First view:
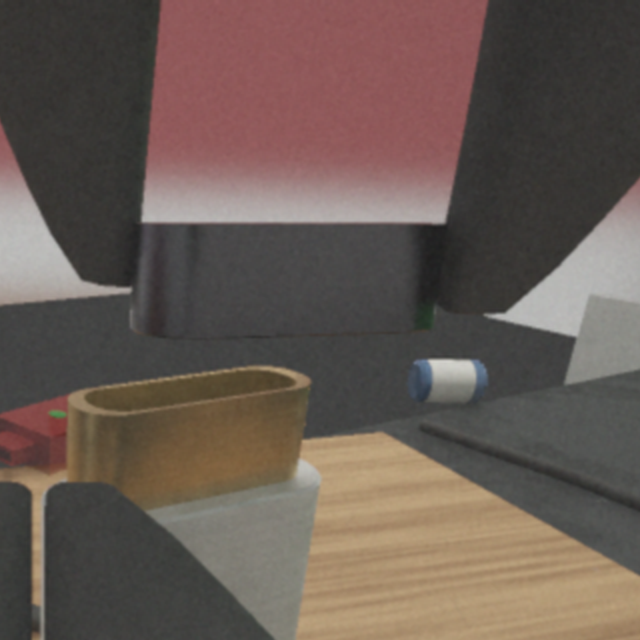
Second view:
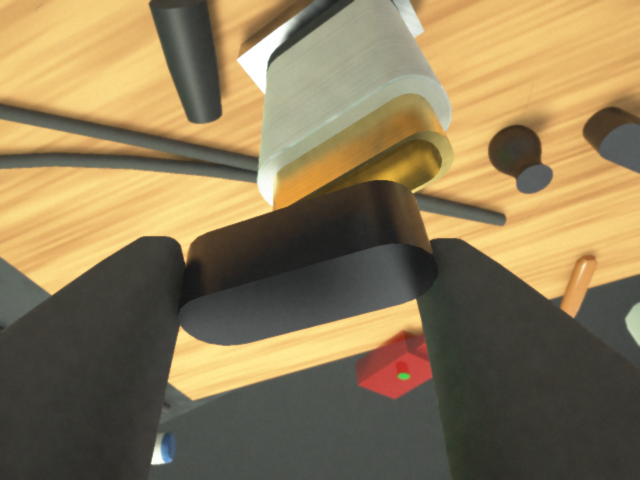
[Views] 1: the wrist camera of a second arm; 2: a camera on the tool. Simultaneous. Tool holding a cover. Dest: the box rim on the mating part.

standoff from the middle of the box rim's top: 9.5 mm
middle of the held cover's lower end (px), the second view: (299, 236)
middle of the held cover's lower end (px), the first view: (282, 328)
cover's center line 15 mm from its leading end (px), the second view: (304, 300)

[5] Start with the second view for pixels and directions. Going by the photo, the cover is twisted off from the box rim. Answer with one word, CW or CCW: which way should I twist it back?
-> CCW
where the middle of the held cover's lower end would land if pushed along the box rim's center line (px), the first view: (274, 388)
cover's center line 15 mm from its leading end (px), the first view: (291, 223)

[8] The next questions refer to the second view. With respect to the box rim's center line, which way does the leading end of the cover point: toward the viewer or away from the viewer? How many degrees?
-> toward, 6°

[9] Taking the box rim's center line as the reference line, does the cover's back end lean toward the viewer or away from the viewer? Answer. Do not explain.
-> away
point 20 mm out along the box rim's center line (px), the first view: (205, 255)
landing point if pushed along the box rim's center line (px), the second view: (298, 206)
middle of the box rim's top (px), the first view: (193, 388)
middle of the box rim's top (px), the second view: (357, 195)

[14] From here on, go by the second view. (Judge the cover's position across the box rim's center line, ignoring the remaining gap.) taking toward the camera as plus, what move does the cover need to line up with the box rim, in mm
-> +1.1 mm
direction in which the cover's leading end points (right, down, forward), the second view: [-0.07, -0.74, 0.67]

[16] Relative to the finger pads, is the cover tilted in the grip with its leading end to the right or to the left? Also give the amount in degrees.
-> left, 3°

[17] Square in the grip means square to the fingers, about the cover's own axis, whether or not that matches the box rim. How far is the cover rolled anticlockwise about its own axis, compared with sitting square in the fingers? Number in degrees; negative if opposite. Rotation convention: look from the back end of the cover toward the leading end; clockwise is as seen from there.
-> 22
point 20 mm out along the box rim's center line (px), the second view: (371, 264)

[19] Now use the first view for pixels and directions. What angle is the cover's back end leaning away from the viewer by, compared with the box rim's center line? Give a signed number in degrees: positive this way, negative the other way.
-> 5

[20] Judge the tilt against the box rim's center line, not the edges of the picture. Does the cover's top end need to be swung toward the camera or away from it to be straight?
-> The top end needs to be swung toward the camera.
